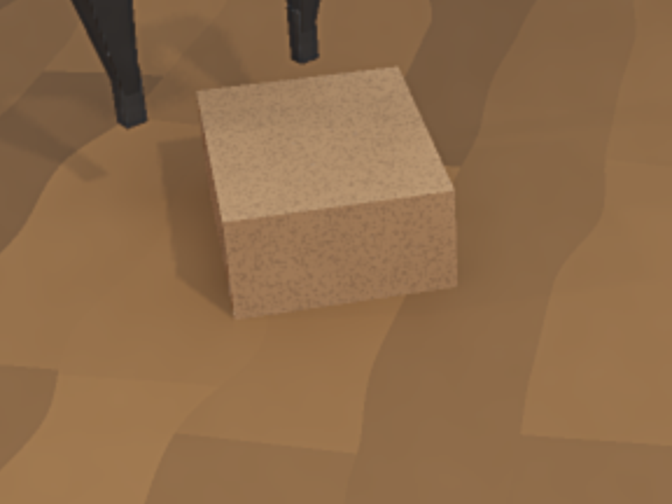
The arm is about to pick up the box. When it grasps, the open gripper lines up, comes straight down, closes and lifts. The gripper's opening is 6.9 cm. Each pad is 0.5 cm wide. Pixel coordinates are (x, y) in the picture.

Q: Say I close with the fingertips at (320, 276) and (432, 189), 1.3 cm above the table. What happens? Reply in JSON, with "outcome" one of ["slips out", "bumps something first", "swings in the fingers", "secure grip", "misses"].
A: {"outcome": "bumps something first"}
